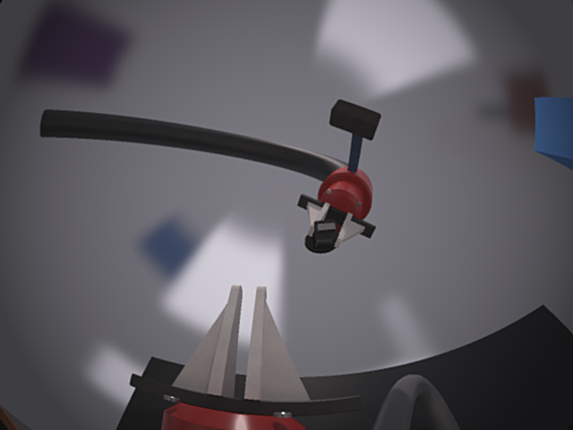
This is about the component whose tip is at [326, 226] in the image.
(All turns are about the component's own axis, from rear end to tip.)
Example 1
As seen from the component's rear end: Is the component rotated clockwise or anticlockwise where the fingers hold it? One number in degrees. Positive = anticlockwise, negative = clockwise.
-31

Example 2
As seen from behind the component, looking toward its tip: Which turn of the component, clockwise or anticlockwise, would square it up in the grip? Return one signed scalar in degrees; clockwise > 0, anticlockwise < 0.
-31

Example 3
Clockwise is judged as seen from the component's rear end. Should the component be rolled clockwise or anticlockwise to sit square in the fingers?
Anticlockwise

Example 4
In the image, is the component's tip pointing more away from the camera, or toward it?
Toward

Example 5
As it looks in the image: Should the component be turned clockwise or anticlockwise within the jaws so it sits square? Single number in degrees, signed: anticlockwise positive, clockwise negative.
-31
